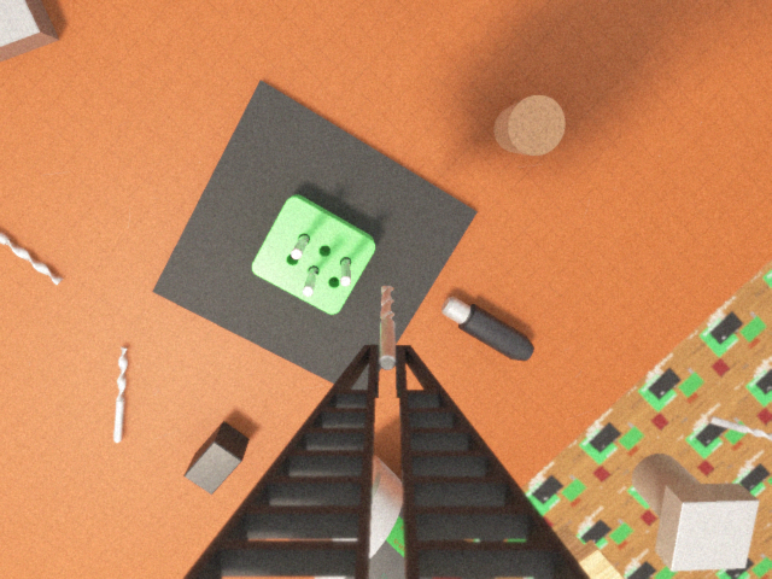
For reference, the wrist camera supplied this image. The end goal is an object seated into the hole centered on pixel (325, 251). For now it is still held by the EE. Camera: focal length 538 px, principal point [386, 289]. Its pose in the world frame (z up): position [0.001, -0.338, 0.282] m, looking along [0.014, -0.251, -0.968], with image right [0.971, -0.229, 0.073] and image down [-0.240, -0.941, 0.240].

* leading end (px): [387, 288]
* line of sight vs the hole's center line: 10°
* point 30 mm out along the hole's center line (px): [322, 262]

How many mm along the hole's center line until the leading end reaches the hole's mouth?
Hard to tell from nearly end-on: probably 57 to 85 mm. A side view would help.
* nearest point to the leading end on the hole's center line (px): [317, 286]
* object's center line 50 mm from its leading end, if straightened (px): [401, 332]
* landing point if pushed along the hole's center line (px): [376, 252]

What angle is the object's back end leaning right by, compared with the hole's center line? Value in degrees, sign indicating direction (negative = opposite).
-4

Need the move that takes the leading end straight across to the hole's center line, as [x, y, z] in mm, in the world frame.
[-24.2, 7.0, 0.0]

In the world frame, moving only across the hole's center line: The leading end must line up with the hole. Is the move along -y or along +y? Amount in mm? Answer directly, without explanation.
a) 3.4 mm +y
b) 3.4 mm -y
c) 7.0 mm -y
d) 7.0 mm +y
d

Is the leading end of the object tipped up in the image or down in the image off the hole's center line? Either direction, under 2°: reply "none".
up

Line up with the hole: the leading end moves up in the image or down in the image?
up

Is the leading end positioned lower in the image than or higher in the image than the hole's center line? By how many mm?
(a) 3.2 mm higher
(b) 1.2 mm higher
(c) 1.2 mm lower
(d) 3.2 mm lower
c

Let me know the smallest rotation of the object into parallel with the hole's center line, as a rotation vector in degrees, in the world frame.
[-6, 6, 0]

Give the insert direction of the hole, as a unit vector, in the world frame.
[0.00, 0.00, -1.00]
